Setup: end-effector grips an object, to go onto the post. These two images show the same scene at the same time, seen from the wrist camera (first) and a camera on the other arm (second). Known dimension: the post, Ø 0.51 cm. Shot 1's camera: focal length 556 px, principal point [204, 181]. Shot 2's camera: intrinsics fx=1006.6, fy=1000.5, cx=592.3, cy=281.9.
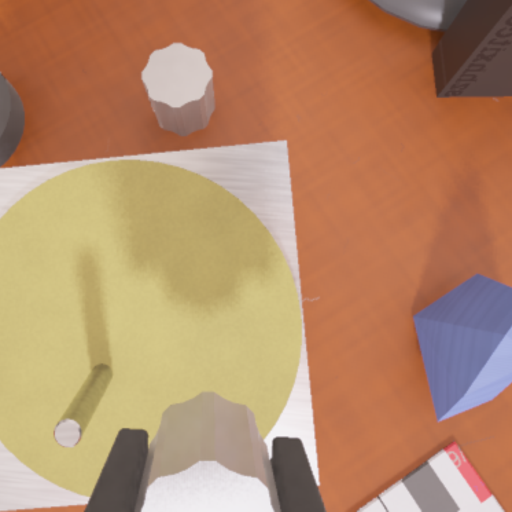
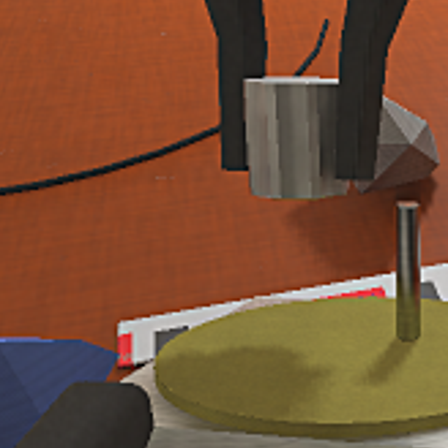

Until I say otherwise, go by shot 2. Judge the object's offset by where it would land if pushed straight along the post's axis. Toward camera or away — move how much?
12.3 mm toward the camera.
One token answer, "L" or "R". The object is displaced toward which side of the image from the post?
L
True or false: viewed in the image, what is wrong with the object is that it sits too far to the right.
False
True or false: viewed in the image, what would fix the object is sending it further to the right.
True
